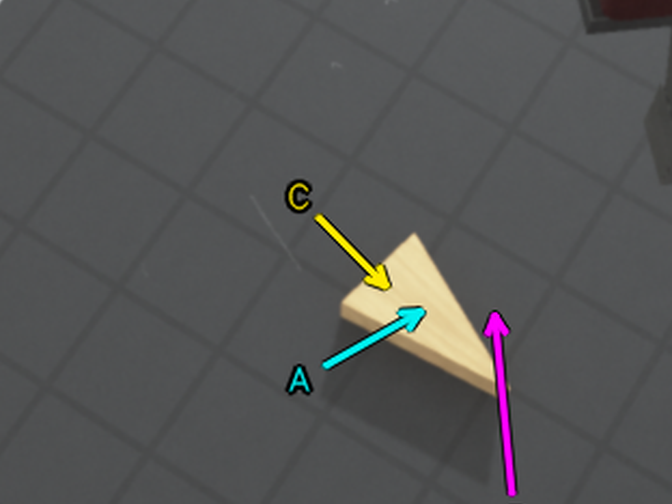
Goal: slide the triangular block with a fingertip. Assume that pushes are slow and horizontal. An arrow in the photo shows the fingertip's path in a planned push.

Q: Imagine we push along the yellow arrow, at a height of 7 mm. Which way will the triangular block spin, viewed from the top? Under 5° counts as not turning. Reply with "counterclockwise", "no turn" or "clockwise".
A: no turn
